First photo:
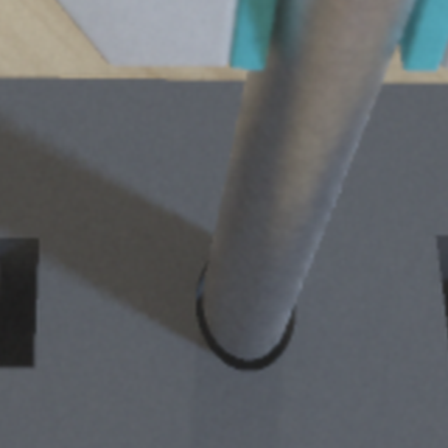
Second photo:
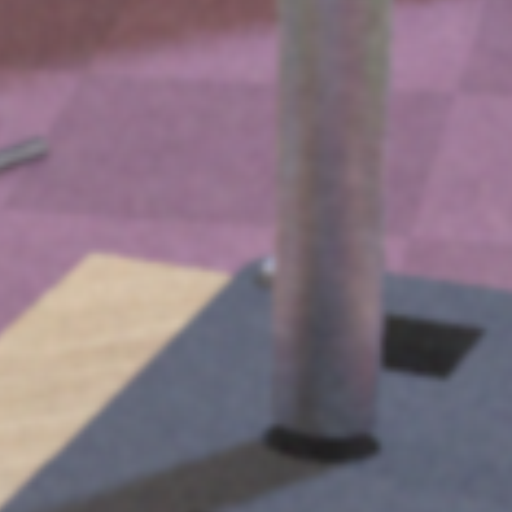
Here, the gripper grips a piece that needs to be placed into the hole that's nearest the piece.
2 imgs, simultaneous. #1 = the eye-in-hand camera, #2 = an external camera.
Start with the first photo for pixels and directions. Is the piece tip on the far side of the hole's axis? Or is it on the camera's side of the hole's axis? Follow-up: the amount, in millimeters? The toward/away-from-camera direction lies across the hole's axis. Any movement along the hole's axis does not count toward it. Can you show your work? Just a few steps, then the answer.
The first photo: tip at (245, 299), hole at (245, 304)
The second photo: tip at (324, 418), hole at (320, 441)
Let g be the gap along the axis, d the offset away from the first photo's camera, and s the offset to the right in the first photo
s ≈ -0.1 mm
In the first photo it looks 0.4 mm out along the axis: 0.33 g + 0.94 d = 0.4
In the second photo it looks 2.1 mm out along the axis: 0.9 g + 0.27 d + 0.34 s = 2.1
Solving: g = 2.5 mm, d = -0.5 mm
Answer: Camera's side, 0.5 mm
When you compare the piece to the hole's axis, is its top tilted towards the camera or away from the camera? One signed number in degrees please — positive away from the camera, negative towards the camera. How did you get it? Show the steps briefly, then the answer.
If it were straight, the piece would be seen about 20° from end-on
It's seen about 20° from end-on
Its top leans 20 - 20 = 0°
Answer: 0
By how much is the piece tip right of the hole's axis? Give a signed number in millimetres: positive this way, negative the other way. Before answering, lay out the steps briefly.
Tip at (245, 299), hole at (245, 304)
Gap along the axis ≈ 2.6 mm
Pushed straight in, it lands at (242, 309)
Its miss has a component of 1.4 px left
Scale that way ≈ 11.67 px/mm
Offset = 1.4 / 11.67 = 0.1 mm
Answer: -0.1
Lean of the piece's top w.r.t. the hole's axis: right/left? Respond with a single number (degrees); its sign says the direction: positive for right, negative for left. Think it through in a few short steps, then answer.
Tip at (245, 299)
30 mm back along its center line: (290, 146)
If it were straight, that would be at (291, 150)
The difference has a component of 2.1 px left
At about 15.59 px/mm, that's 2.1 / 15.59 = 0.1 mm
Its top leans asin(0.1 / 30) = 0° that way
Answer: 0
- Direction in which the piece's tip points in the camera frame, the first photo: [0.00, 0.51, 0.86]
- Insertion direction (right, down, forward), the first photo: [-0.01, 0.50, 0.86]
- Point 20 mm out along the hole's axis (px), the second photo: (327, 241)
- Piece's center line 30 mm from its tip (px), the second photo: (333, 108)
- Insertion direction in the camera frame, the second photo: [0.02, 0.84, 0.54]
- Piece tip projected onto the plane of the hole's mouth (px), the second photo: (323, 443)
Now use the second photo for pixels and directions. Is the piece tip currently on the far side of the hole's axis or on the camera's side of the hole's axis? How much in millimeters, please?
Camera's side, 0.4 mm
